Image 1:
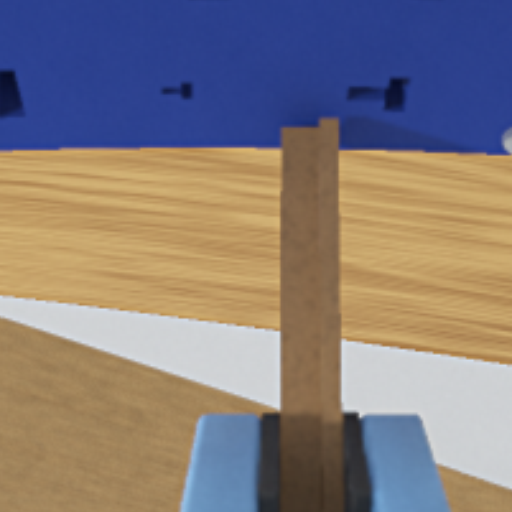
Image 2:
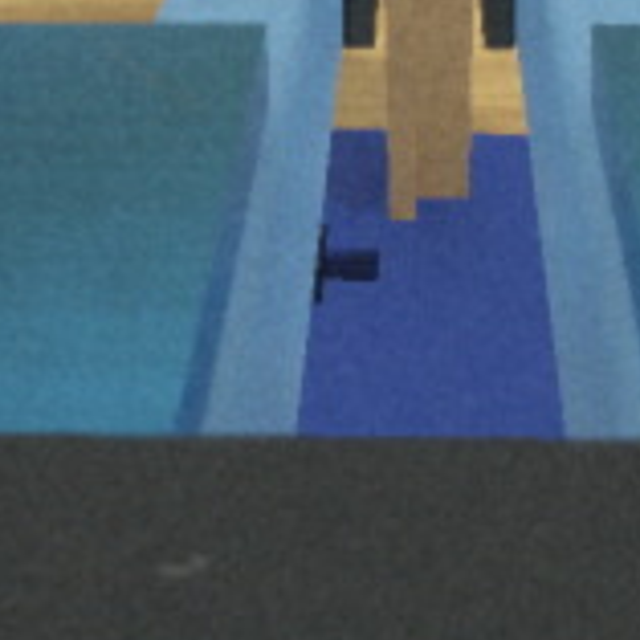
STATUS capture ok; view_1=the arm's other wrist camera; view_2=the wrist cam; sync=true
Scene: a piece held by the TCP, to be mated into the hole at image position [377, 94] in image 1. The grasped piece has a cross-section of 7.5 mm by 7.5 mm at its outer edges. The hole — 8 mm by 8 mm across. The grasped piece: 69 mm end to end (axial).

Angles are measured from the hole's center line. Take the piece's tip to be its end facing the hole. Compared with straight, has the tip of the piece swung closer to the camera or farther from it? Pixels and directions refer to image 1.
closer

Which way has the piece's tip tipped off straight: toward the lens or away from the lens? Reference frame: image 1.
Toward the lens, by 3°.

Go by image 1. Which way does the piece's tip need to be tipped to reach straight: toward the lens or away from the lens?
Away from the lens, by 3°.

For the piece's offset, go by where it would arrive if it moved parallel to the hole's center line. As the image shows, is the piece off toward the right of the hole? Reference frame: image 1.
No

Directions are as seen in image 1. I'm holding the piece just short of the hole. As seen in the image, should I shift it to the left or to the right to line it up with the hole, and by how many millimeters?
To the right, 9.2 mm

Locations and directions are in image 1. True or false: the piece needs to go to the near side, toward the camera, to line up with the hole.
True

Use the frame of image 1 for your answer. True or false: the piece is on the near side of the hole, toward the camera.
False
